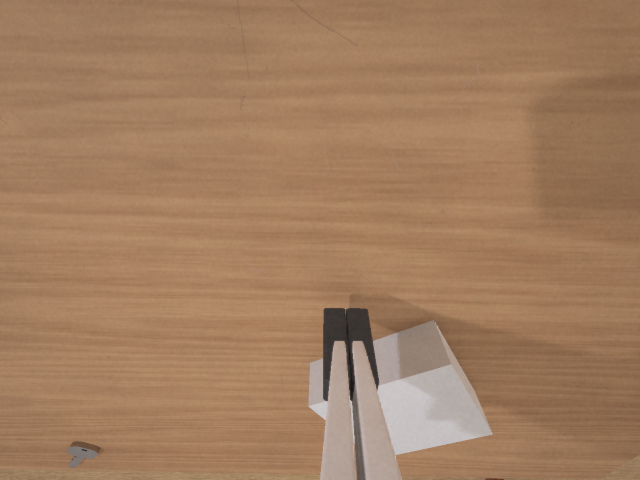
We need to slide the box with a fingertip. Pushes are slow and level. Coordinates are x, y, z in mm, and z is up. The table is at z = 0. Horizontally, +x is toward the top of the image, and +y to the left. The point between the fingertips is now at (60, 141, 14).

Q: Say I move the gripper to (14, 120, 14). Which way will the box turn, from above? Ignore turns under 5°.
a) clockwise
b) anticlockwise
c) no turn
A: c

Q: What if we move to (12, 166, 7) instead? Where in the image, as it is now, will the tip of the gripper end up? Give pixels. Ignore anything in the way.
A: (291, 367)

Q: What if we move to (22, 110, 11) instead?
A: (404, 366)
